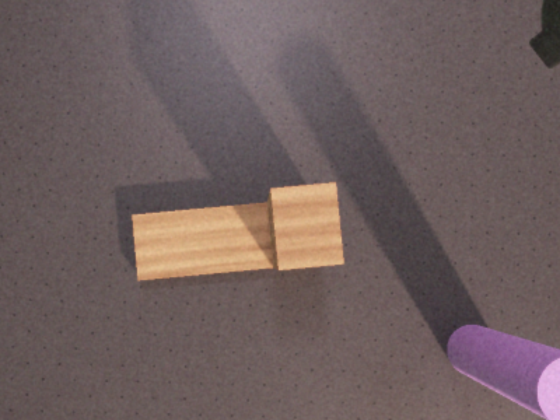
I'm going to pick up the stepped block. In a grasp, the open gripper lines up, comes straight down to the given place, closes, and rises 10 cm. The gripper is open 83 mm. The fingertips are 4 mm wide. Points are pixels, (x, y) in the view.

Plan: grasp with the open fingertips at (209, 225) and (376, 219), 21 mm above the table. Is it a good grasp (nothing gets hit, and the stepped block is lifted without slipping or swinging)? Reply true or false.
true
